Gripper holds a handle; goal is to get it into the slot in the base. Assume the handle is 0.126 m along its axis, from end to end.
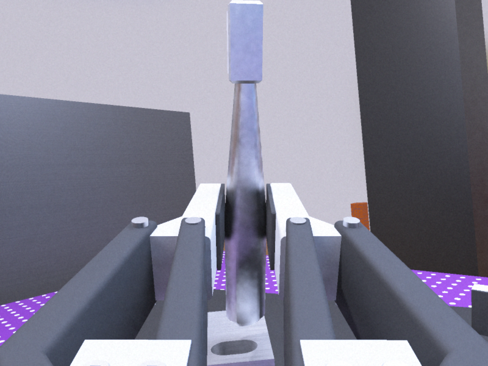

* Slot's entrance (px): (234, 347)
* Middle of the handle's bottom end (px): (245, 320)
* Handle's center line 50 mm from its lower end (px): (245, 214)
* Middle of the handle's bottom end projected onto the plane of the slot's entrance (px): (247, 339)
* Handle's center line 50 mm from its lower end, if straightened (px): (235, 205)
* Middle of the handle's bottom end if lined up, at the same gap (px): (232, 327)
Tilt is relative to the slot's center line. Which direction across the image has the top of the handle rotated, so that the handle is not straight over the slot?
Right
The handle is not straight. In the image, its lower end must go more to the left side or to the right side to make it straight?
right
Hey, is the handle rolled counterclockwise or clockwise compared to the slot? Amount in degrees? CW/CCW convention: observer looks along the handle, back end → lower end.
Counterclockwise, 9.5 degrees
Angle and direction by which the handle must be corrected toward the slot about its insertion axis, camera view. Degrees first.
9.5° clockwise
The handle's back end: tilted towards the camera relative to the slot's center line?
Yes
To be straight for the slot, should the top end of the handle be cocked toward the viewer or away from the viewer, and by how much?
Away from the viewer, 18.7°
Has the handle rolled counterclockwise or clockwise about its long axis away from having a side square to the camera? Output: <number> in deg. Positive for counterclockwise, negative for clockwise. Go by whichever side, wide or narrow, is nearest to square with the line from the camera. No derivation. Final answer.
12.1
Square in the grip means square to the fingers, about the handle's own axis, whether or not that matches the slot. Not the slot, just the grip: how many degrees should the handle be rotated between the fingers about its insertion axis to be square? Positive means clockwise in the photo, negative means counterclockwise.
12.1°
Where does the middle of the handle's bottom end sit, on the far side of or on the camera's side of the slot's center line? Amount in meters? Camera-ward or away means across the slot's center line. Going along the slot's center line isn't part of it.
Far side, 0.0060 m
